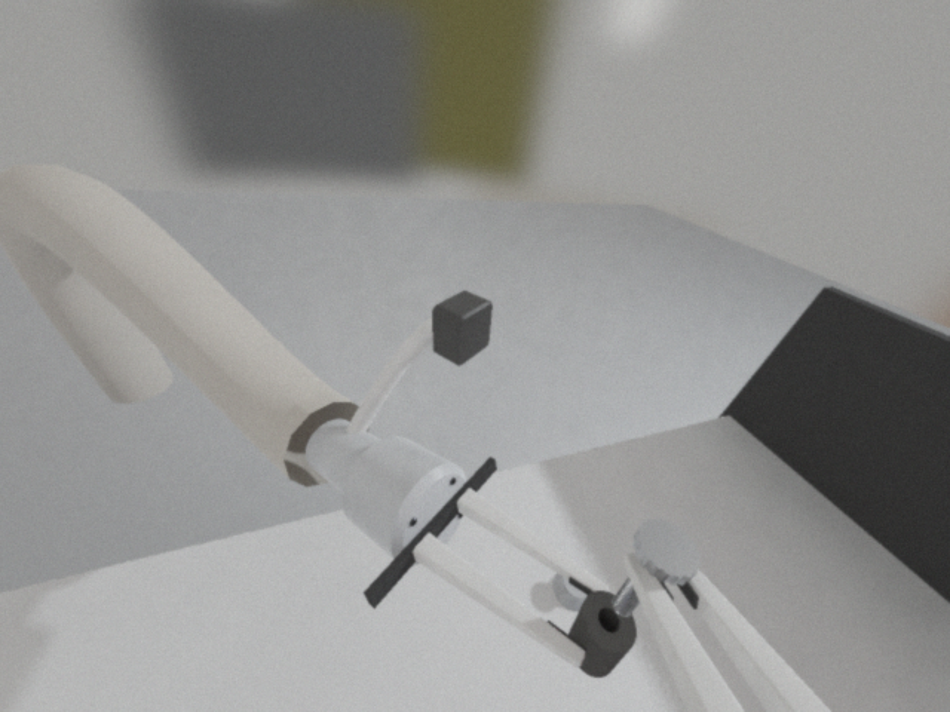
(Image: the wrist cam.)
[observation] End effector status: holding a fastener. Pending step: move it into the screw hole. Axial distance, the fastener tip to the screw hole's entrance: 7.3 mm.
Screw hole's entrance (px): (608, 619)
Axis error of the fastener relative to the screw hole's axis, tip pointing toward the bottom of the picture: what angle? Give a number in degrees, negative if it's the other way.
0
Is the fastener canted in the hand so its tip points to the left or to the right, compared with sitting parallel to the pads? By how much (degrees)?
3° left
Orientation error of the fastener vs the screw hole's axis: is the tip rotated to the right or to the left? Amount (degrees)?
2° left
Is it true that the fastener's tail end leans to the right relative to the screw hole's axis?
Yes
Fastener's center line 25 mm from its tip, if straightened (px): (639, 579)
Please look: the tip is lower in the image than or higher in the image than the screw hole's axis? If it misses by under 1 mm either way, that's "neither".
Higher
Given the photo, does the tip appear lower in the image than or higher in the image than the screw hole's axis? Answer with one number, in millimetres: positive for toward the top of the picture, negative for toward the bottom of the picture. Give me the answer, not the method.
2.5
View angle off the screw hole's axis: 25°
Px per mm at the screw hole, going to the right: 2.4
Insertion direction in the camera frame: [-0.02, 0.82, 0.57]
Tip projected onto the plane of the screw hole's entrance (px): (617, 613)
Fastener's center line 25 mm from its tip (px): (642, 579)
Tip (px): (621, 606)
